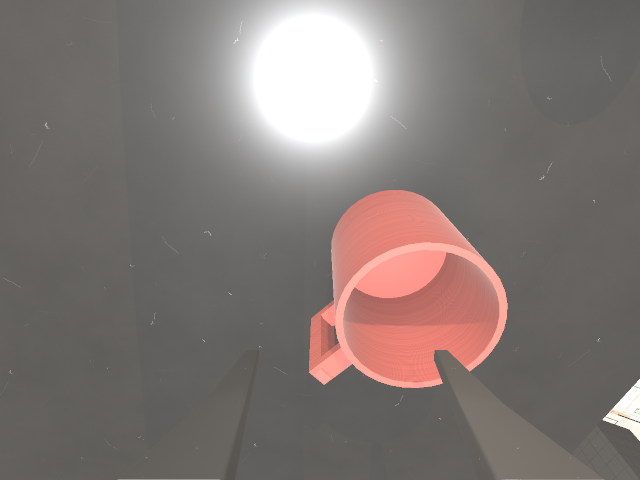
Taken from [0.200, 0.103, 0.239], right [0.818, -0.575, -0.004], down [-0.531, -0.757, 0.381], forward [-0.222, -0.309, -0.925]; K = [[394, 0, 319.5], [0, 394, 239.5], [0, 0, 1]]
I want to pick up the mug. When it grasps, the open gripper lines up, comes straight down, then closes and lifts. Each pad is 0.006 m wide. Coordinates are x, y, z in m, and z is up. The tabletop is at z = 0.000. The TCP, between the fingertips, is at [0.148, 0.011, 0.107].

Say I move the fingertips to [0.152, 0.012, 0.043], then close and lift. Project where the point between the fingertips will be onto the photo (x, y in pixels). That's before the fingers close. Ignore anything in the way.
[344, 274]

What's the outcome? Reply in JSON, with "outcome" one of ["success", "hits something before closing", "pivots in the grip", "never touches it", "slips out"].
{"outcome": "success"}
